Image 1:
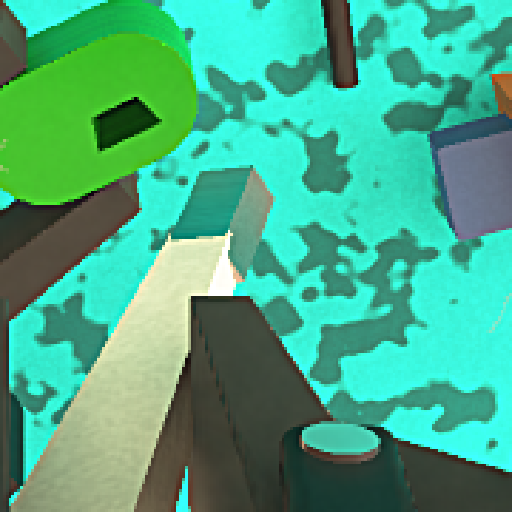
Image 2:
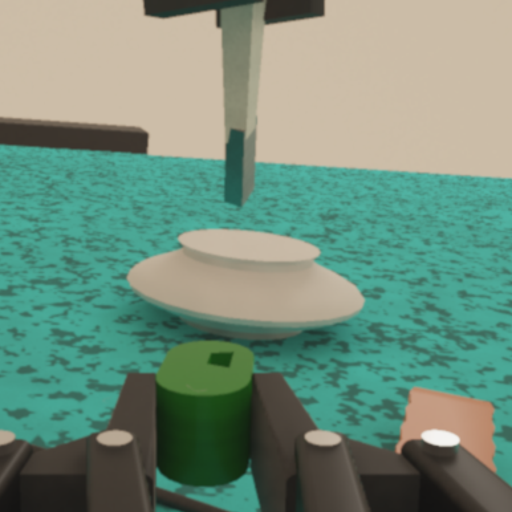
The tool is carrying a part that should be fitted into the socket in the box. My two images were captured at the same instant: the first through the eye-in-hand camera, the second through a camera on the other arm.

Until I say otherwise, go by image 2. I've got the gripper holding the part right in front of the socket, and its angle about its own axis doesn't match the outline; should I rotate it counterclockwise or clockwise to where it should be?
Rotate it 12° counterclockwise.

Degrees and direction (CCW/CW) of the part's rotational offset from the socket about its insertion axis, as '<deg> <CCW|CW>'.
12 CW

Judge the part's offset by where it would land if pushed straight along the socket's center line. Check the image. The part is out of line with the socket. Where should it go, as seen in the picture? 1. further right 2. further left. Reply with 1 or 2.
2

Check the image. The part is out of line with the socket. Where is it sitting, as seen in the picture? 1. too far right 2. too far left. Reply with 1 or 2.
1

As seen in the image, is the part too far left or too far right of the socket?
Too far right

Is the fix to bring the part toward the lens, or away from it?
Toward the lens, 10.0 mm.

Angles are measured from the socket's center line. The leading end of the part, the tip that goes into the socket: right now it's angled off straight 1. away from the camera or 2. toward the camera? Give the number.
1

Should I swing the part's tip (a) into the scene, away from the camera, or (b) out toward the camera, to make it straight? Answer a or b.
b

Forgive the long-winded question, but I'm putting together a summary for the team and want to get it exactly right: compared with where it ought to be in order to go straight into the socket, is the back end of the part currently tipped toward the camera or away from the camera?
Toward
